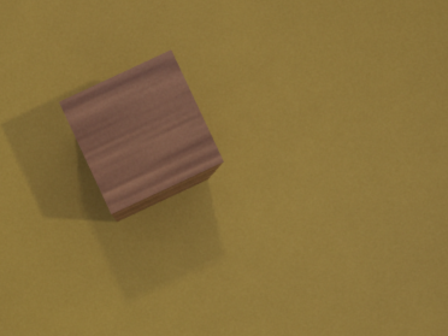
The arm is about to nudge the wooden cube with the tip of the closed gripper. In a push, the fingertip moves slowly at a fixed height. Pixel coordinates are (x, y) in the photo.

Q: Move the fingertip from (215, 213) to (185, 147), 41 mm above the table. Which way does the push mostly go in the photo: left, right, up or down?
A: up

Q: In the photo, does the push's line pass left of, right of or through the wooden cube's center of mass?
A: Right of it

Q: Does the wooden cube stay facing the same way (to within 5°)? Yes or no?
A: No
